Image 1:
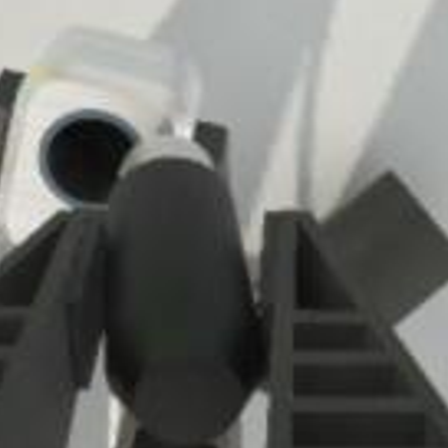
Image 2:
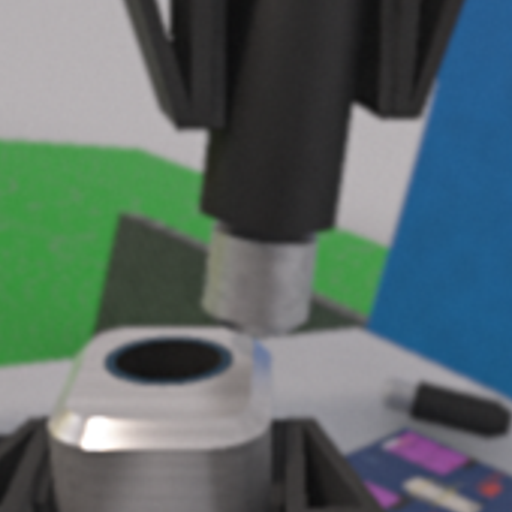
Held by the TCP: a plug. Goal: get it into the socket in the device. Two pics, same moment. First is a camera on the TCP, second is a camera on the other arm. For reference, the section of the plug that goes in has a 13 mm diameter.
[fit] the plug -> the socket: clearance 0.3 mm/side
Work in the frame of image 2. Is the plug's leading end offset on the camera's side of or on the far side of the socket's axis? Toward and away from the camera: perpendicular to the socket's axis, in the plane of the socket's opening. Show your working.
Image 2: tip at [253, 325], socket at [168, 359]
Image 1: tip at [166, 172], socket at [93, 161]
Let g be the gap along the axis, d the offset away from image 2's camera, and s the offset to the right in image 2
s ≈ 10.7 mm
In image 2 it looks 3.9 mm out along the axis: 0.92 g + 0.38 d - 0.02 s = 3.9
In image 1 it looks -2.1 mm out along the axis: 0.45 g - 0.88 d - 0.16 s = -2.1
Solving: g = 3.5 mm, d = 2.3 mm
Answer: far side
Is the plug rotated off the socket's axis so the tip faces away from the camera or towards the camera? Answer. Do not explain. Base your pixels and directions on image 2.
towards
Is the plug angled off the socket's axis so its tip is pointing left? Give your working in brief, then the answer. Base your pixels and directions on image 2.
Tip at [253, 325]
30 mm back along its center line: [284, 86]
If it were straight, that would be at [251, 86]
The difference has a component of 33.6 px right
At about 8.47 px/mm, that's 33.6 / 8.47 = 4.0 mm
Its tail end leans asin(4.0 / 30) = 8° that way, so its tip points left
Answer: yes
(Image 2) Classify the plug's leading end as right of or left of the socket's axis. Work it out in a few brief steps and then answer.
Tip at [253, 325], socket at [168, 359]
Gap along the axis ≈ 3.5 mm
Pushed straight in, it lands at [253, 350]
Its miss has a component of 85.4 px right
Scale that way ≈ 7.99 px/mm
Offset = 85.4 / 7.99 = 10.7 mm
Answer: right
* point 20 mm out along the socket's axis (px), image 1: [69, 227]
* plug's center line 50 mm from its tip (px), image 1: [185, 369]
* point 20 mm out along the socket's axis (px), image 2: [162, 203]
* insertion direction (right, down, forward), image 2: [0.00, 0.92, 0.40]
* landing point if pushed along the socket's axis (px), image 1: [169, 162]
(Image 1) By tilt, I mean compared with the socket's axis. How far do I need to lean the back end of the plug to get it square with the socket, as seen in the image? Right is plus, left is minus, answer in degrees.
-7°
